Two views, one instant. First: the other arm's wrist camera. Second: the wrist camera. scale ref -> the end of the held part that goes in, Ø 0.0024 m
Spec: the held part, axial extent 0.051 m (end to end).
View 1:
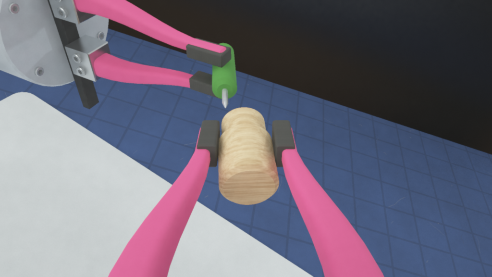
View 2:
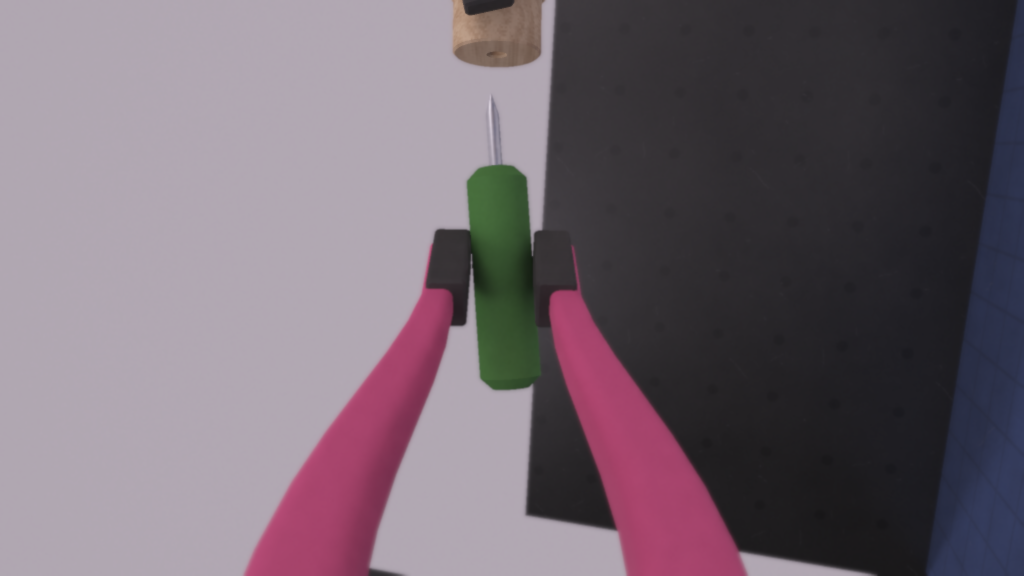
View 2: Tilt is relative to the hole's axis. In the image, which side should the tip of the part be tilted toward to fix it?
Right
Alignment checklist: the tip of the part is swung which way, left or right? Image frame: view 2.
left
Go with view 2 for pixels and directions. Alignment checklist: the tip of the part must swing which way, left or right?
right
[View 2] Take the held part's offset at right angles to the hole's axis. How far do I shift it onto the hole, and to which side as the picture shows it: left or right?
1 mm to the right
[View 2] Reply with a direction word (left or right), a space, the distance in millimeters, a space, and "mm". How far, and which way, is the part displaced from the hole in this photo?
left 1 mm
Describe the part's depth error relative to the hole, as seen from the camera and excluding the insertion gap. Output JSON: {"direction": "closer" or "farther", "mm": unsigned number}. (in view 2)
{"direction": "closer", "mm": 6}
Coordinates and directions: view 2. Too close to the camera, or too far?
Too close.
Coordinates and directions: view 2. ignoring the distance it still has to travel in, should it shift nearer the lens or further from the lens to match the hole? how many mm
further from the lens, 6 mm
